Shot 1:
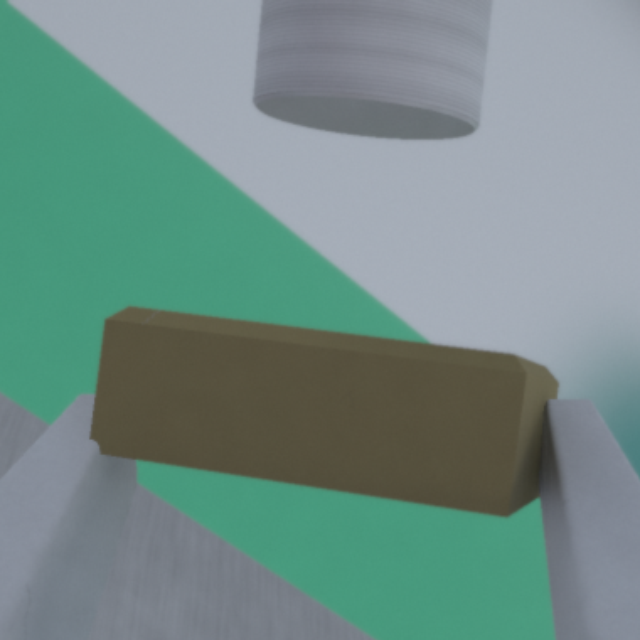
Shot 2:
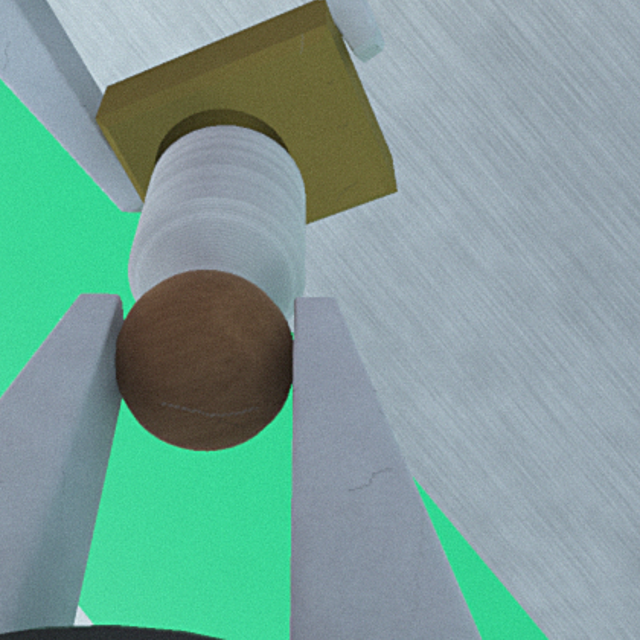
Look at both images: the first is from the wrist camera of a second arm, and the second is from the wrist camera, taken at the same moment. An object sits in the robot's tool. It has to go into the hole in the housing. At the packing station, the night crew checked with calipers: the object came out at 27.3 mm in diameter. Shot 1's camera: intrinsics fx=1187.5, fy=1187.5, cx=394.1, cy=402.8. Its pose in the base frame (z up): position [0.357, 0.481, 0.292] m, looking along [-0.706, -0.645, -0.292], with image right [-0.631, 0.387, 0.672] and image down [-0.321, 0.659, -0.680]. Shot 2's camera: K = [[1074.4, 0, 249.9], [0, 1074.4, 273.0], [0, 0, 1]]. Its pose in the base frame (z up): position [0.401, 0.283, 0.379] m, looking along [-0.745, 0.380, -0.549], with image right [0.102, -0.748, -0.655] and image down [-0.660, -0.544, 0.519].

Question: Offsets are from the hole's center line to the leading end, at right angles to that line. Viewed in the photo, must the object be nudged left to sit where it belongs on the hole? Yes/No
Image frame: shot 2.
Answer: Yes

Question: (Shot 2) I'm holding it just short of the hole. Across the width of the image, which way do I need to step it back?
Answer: To the left.

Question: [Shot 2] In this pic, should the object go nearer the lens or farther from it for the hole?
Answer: Farther

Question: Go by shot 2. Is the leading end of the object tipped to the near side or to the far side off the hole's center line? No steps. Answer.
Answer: far side

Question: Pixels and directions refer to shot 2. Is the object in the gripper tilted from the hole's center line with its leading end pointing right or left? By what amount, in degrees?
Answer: 1° right

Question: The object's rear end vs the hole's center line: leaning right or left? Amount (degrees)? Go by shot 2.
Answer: 1° left
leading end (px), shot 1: (365, 119)
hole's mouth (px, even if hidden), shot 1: (398, 344)
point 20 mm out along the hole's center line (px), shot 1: (419, 185)
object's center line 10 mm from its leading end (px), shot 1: (374, 35)
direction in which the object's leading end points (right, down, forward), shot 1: [-0.10, 0.99, 0.07]
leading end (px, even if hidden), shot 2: (227, 196)
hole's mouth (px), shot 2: (223, 172)
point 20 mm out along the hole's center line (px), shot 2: (217, 223)
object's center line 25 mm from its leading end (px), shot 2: (217, 268)
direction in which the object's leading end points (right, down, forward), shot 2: [0.04, -0.51, 0.86]
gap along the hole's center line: 26 mm
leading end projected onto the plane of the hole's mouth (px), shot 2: (234, 130)
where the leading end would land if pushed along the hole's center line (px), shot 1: (337, 334)
